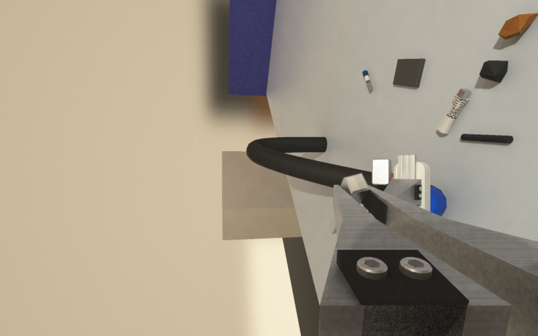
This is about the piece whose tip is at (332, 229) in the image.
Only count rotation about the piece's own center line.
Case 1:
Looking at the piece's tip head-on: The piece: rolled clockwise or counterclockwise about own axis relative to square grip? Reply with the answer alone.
clockwise

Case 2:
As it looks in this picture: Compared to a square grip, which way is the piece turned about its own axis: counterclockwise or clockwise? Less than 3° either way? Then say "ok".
counterclockwise
